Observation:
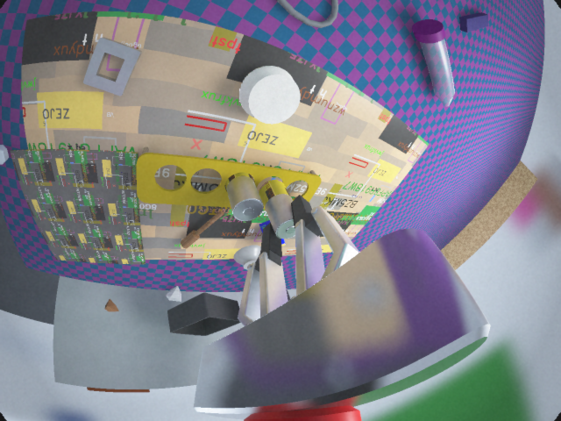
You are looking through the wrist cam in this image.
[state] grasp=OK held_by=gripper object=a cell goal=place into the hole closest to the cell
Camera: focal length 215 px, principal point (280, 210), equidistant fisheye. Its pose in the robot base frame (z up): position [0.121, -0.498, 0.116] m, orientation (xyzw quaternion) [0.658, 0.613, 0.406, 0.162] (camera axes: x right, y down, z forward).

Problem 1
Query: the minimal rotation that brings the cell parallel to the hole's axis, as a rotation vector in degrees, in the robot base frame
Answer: [0, 0, 0]

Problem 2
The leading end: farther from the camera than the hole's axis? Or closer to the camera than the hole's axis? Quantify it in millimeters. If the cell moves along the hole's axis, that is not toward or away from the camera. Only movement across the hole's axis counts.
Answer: Closer, 0.1 mm

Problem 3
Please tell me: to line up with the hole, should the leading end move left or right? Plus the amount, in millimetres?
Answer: Left, 0.4 mm

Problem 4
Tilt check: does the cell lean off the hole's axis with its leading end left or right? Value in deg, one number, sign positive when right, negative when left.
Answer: 0.0

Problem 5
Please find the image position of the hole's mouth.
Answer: (270, 187)

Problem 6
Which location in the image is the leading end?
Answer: (271, 189)

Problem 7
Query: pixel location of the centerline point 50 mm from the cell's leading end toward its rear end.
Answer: (290, 229)

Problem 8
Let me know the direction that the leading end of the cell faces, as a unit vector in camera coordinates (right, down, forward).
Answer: [-0.34, -0.71, 0.62]

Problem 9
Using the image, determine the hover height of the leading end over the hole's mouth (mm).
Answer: 3.7 mm

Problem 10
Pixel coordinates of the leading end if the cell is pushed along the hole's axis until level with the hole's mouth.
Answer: (270, 187)

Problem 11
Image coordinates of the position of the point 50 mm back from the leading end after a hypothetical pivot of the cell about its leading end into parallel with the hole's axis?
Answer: (290, 229)
